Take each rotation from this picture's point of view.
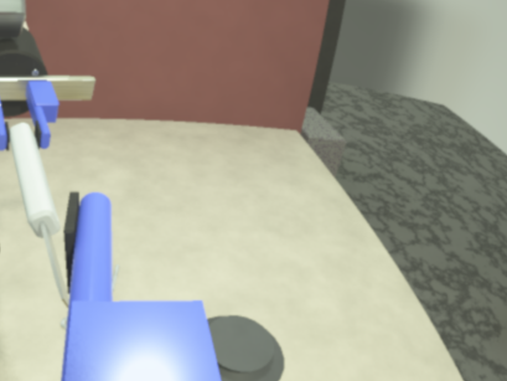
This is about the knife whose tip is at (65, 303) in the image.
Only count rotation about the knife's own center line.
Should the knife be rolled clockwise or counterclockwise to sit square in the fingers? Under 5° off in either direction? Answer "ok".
clockwise
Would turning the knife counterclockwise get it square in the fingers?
no
